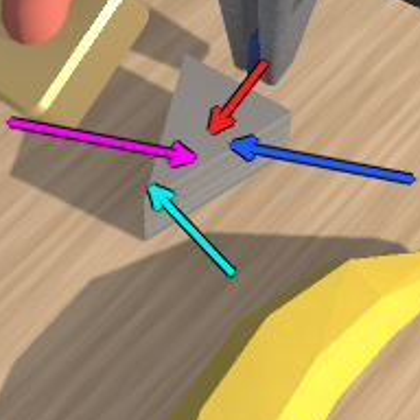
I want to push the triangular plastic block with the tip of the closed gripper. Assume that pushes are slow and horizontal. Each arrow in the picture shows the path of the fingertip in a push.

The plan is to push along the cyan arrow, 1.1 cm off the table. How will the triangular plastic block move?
It slides, and turns clockwise by about 35° (seen from above).
